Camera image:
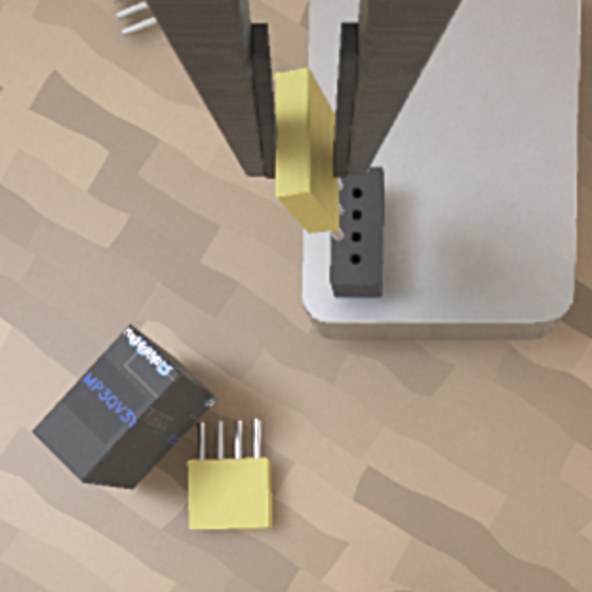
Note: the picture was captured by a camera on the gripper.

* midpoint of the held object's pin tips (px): [338, 198]
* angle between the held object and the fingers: 18°
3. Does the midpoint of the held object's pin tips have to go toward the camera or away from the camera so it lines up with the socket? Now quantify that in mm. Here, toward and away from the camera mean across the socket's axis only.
away, 1.8 mm
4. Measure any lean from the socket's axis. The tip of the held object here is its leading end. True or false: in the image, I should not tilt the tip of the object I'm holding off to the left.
False
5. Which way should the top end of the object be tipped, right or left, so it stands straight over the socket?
It should be tipped right.
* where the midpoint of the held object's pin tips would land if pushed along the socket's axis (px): [345, 235]
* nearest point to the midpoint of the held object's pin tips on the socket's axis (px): [351, 187]
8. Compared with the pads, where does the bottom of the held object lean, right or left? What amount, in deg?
right, 18°
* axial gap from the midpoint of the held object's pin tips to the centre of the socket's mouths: 20.5 mm
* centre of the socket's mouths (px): [356, 225]
